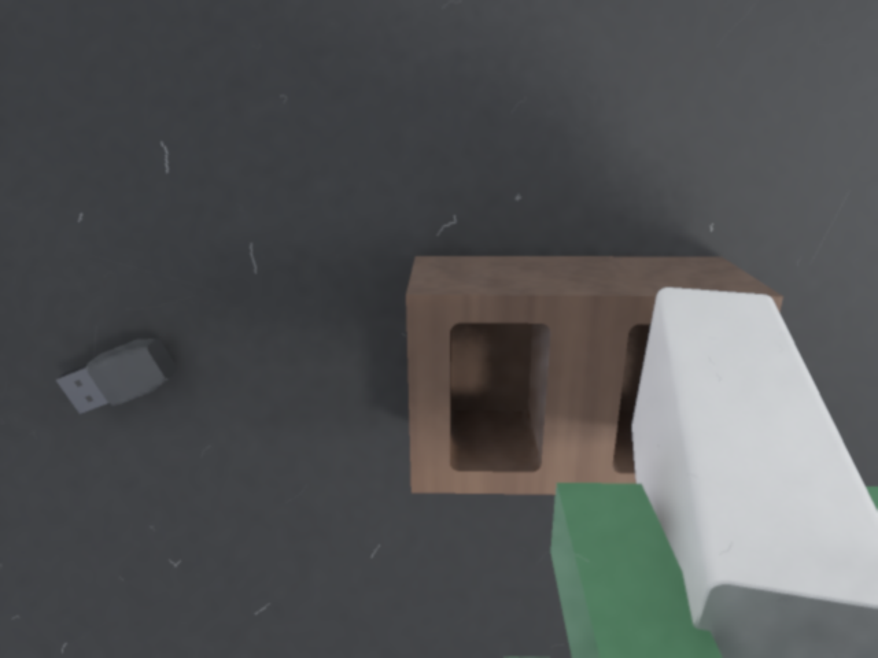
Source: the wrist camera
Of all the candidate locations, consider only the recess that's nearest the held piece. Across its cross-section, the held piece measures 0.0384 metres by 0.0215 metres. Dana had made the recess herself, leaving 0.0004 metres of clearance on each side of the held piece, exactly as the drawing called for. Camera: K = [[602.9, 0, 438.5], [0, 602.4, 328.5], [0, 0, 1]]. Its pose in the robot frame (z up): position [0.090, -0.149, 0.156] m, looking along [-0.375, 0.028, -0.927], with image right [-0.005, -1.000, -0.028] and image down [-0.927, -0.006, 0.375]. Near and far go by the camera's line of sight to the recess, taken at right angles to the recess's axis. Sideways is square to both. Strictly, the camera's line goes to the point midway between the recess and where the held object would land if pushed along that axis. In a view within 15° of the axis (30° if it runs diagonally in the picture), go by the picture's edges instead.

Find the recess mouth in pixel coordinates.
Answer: (668, 403)
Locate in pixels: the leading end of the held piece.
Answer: (696, 369)
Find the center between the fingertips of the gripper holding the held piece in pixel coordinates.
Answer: (712, 514)
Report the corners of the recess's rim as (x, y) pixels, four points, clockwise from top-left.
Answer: (629, 323), (732, 324), (704, 474), (611, 473)
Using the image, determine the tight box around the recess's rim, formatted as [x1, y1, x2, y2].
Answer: [611, 323, 732, 474]
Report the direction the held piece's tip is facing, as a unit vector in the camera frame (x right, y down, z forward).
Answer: [0.22, -0.52, 0.82]
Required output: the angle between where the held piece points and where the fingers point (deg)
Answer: 15°
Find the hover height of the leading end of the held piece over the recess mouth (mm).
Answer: 6.6 mm
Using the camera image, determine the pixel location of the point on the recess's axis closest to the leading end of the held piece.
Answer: (678, 417)
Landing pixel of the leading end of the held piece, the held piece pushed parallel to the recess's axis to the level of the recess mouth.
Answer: (685, 357)
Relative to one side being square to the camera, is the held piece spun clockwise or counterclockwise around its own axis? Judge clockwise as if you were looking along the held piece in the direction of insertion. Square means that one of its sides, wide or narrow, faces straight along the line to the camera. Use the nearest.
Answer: clockwise
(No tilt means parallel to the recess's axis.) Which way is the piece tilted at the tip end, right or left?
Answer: Right
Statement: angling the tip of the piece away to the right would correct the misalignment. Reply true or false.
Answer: false
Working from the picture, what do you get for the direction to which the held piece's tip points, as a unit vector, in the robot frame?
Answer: [0.18, -0.19, -0.97]
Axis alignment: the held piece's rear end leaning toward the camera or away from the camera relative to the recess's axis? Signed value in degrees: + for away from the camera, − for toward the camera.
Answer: 1
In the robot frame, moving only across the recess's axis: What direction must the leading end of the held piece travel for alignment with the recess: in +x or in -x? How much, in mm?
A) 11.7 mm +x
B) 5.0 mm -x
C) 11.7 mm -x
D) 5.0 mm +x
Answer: C
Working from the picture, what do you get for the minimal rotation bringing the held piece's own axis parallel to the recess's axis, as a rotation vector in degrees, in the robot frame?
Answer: [11, 10, 0]
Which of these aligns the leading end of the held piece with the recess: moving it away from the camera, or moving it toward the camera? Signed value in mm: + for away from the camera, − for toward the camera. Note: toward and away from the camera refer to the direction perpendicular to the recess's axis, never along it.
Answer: 7.8
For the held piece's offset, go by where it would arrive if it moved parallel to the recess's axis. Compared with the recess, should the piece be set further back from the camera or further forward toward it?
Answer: Further back
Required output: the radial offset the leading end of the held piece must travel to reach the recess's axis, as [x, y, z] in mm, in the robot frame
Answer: [-11.7, 2.1, 0.0]
